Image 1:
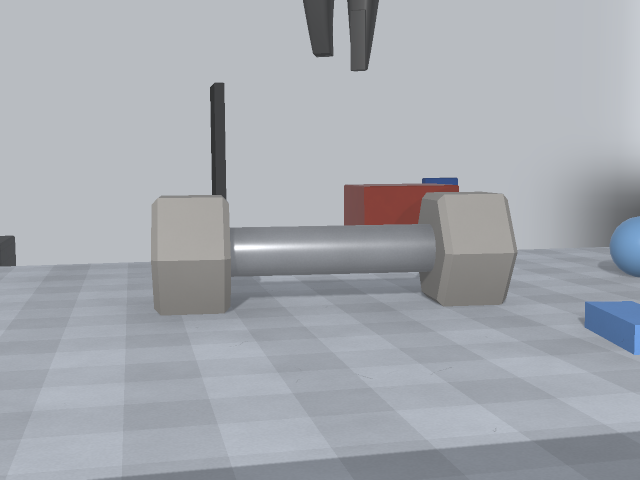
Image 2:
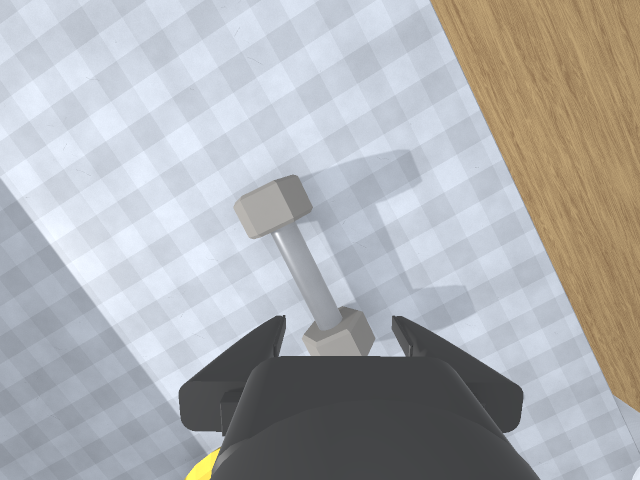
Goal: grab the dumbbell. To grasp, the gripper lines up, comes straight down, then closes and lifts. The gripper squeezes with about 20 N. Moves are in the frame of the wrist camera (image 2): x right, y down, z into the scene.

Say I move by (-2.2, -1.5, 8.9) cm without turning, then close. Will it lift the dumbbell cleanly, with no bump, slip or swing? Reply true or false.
false

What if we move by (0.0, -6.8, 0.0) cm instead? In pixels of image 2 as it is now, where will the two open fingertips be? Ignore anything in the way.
(285, 204) and (391, 204)

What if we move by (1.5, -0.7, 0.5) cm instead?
(312, 308) and (414, 308)
